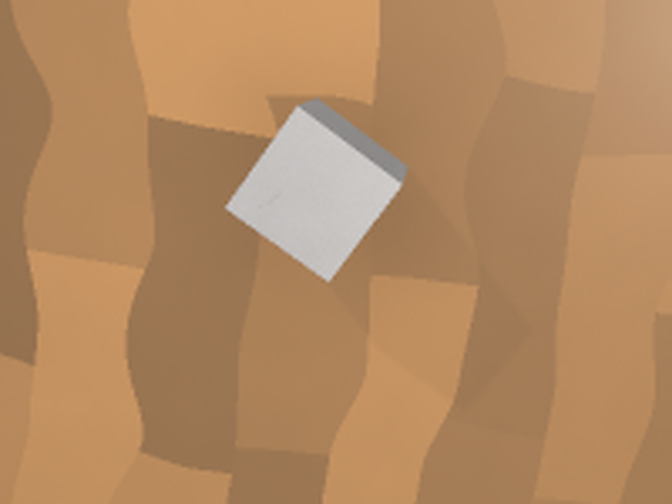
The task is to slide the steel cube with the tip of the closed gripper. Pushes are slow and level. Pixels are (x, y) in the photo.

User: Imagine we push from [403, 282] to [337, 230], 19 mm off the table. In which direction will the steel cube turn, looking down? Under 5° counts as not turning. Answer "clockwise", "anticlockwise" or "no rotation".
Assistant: clockwise
